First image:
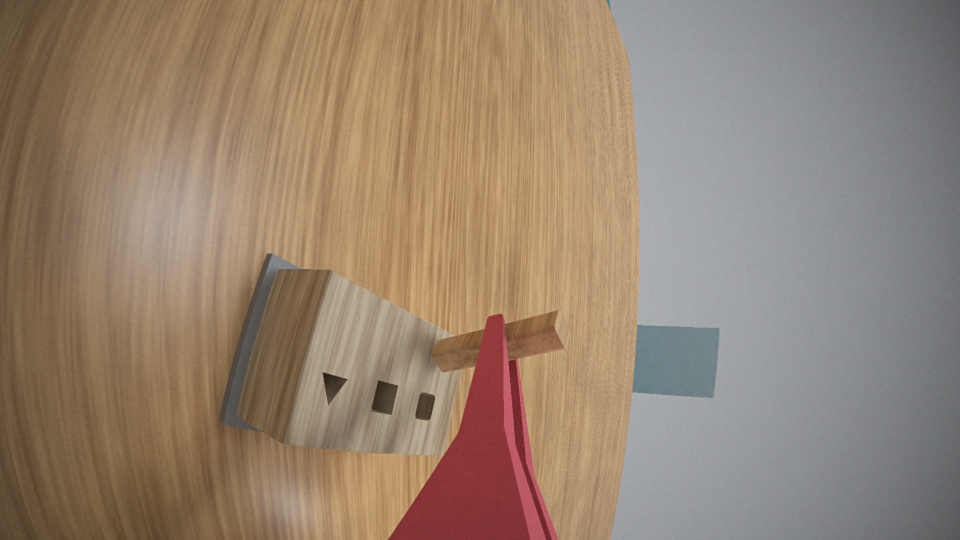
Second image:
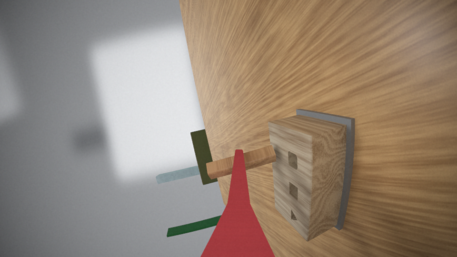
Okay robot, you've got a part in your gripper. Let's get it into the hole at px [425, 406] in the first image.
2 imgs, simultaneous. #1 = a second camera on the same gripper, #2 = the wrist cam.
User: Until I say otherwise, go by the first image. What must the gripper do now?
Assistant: Swing the part's rear end 15° down in the image and 7° farther from the camera, pivoting on its tip. Turn it 36° counterclockwise, as seen from its rear end. Shift the part 20 mm down in the image and 1 mm closer to the camera. Then push it straight in.
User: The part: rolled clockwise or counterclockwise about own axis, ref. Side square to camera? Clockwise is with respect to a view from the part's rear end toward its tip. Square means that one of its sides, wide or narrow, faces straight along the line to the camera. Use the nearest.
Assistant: Counterclockwise
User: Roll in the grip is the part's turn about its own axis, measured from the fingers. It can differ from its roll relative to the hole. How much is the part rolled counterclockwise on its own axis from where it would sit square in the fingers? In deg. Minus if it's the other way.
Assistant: -11
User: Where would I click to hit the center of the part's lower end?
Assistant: (442, 355)
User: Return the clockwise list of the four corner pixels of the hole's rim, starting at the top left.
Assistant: (420, 391), (436, 395), (430, 421), (414, 418)
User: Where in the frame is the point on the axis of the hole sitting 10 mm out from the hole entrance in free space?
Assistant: (447, 411)
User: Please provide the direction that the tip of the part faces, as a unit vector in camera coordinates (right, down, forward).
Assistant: [-0.83, 0.28, 0.49]
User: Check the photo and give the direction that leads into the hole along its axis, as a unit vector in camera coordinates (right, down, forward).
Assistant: [-0.87, -0.01, 0.50]
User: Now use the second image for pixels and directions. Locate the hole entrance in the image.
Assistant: (292, 160)
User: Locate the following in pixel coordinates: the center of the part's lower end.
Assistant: (273, 153)
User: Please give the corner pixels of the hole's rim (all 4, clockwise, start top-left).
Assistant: (287, 150), (297, 155), (297, 170), (288, 165)
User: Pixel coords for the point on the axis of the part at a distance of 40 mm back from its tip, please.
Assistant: (221, 168)
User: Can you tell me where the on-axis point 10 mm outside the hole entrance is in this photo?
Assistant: (279, 164)
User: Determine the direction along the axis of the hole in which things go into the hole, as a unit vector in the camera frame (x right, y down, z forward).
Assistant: [0.95, -0.21, 0.24]
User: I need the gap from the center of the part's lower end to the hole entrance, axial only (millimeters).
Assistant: 3 mm
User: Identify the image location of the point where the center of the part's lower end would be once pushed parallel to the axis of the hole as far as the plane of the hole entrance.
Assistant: (277, 152)
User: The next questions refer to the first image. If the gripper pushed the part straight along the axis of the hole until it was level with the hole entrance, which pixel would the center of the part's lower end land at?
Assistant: (436, 355)
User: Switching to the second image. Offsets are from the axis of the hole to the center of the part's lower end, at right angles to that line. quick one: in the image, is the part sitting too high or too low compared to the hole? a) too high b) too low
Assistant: a
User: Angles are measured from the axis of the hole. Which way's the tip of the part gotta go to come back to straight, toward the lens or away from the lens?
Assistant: Away
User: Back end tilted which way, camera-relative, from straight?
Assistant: Away from the camera.
